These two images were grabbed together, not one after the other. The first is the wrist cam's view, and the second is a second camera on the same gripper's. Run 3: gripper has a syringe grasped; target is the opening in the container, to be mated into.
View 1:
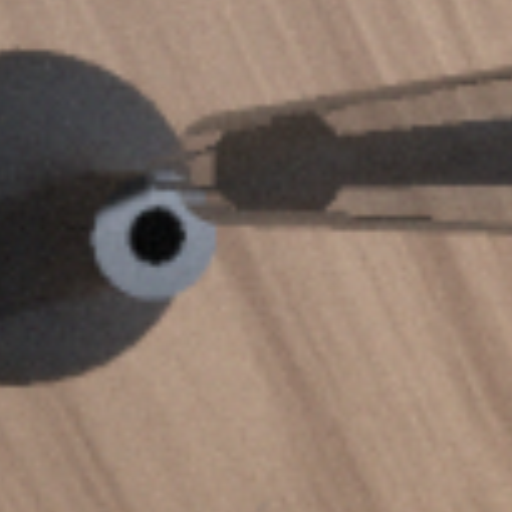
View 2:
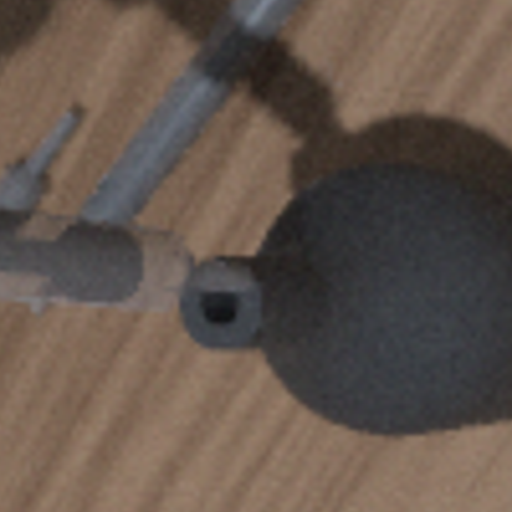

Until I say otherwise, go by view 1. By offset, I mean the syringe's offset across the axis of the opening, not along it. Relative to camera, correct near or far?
Far
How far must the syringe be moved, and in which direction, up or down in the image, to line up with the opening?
6.2 mm down
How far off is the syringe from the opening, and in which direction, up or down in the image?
6.2 mm up
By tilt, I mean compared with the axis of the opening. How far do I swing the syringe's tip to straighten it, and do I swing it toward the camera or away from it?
3°, toward the camera
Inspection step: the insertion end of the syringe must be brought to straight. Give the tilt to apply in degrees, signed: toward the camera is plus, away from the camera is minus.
3°
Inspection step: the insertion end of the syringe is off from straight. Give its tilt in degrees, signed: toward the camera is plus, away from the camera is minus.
-3°
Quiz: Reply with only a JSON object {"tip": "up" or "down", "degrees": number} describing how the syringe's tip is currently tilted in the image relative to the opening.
{"tip": "down", "degrees": 2}
